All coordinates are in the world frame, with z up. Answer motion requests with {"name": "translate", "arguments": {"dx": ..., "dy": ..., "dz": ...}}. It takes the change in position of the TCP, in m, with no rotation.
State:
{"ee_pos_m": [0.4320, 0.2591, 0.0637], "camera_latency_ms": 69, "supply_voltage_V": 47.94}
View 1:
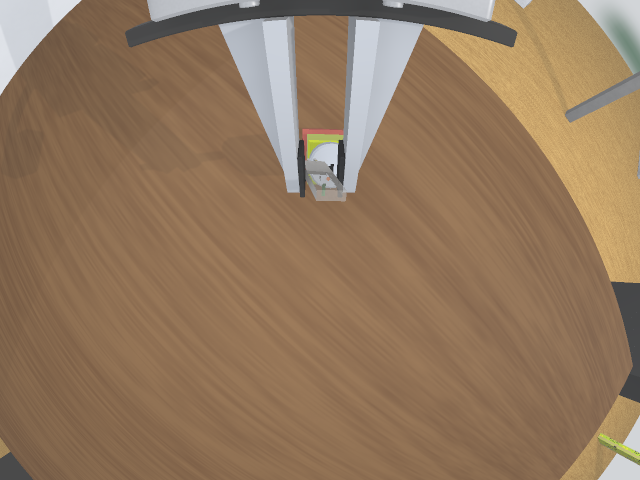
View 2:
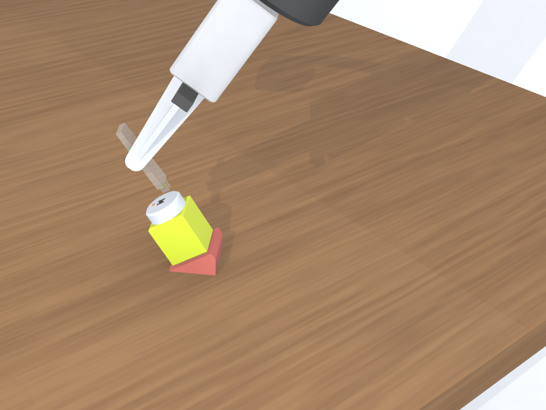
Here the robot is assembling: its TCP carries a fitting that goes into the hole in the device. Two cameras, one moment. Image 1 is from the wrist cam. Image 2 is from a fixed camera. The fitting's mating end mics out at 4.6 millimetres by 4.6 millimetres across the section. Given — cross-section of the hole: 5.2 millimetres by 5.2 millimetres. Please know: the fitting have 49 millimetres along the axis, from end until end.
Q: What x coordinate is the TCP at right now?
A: 0.4320
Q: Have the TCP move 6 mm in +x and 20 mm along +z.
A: {"name": "translate", "arguments": {"dx": 0.0060, "dy": 0.0000, "dz": 0.0200}}
